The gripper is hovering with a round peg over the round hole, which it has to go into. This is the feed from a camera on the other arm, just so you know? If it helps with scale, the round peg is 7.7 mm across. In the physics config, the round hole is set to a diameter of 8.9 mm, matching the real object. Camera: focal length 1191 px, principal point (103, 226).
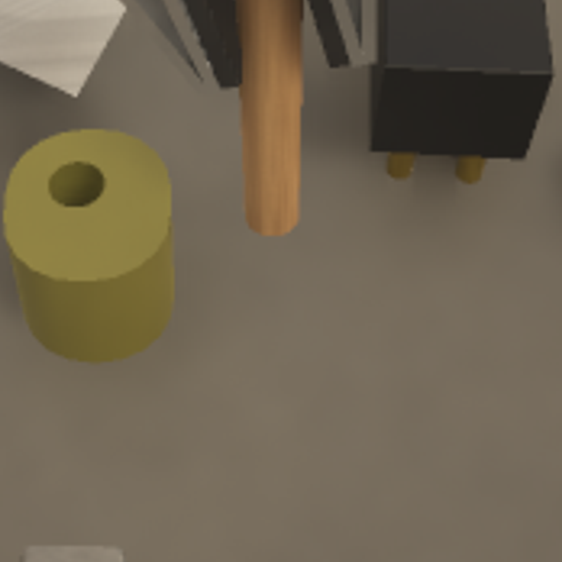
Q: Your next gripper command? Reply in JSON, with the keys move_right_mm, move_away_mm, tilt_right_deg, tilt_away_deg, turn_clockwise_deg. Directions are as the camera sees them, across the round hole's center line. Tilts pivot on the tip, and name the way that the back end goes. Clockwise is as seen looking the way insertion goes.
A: {"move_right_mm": -28.8, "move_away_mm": 11.6, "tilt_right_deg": 3, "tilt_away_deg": 0, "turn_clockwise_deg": 0}
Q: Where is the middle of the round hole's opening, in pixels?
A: (76, 184)
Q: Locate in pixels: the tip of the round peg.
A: (271, 214)
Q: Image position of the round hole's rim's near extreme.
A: (76, 207)
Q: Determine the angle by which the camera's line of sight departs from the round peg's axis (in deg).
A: 36 degrees
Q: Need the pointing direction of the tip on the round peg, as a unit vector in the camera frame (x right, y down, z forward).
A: [0.12, 0.58, 0.80]
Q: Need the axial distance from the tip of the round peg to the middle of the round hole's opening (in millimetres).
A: 6.2 mm
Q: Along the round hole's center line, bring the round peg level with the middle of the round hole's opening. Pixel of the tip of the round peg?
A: (269, 239)
